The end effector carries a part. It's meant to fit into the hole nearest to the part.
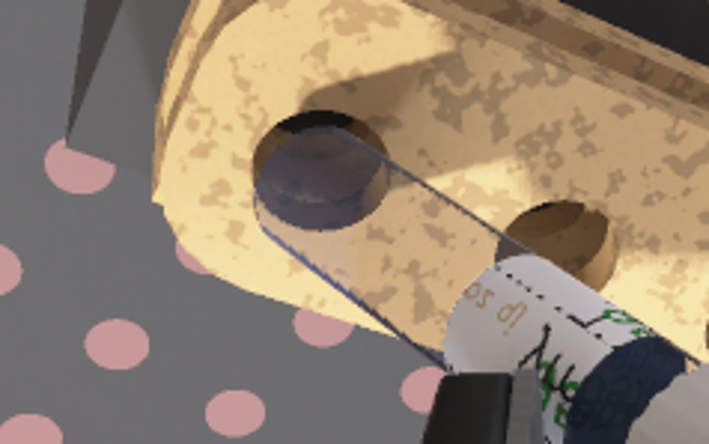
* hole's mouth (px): (322, 172)
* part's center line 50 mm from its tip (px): (609, 396)
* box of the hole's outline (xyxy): [251, 110, 391, 231]
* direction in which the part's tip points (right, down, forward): [-0.69, -0.43, 0.59]
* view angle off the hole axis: 28 degrees
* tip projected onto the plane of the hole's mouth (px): (306, 159)
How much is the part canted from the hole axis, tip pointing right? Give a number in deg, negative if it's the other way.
-28
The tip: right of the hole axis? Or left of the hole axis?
left
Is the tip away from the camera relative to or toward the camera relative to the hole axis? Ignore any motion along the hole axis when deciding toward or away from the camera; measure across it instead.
toward
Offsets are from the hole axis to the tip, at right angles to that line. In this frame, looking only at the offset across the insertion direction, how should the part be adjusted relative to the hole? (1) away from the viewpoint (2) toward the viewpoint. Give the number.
1
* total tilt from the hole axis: 28 degrees
